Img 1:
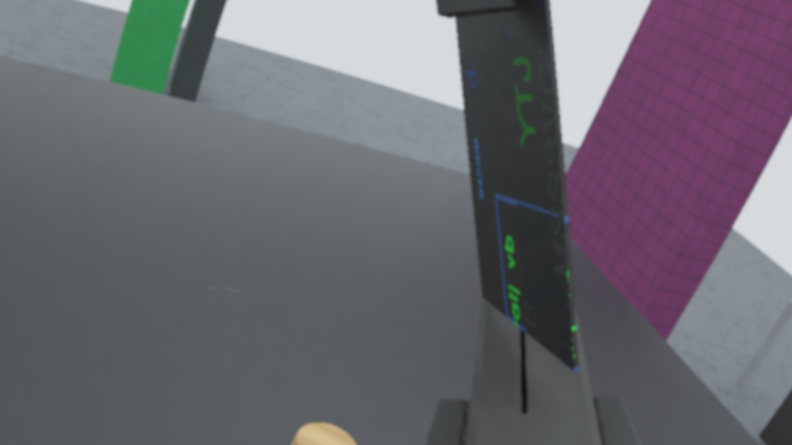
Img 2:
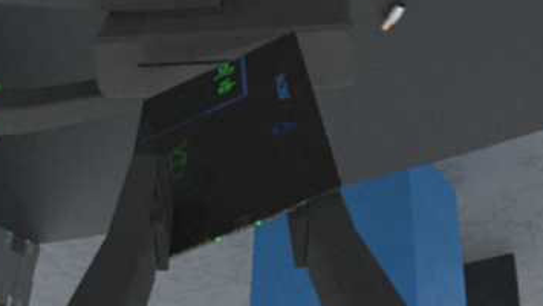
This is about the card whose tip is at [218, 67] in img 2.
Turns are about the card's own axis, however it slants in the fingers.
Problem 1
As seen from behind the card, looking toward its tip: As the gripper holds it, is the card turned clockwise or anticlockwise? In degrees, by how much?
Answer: Anticlockwise, 26°
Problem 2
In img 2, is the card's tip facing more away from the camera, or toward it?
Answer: Away
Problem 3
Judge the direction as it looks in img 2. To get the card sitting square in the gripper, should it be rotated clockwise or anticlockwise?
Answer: Clockwise
